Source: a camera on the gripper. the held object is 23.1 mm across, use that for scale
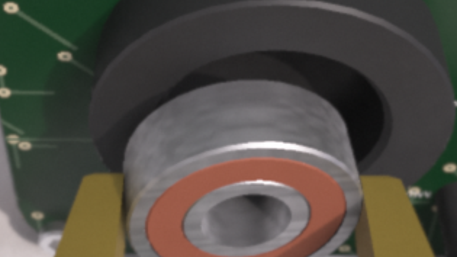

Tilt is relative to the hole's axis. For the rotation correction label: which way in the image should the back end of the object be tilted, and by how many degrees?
Left, 6°
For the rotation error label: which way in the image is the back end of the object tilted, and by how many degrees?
Right, 6°
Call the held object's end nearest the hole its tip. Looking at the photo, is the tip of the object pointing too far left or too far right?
It's pointing too far left.
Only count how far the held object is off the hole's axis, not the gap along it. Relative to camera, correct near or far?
Near
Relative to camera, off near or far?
Far
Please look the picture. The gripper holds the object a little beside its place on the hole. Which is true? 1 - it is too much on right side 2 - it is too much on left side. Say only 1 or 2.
2
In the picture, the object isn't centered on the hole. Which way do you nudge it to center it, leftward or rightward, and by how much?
Rightward, 3.7 mm
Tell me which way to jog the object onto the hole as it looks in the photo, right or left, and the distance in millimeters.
Right, 3.7 millimeters
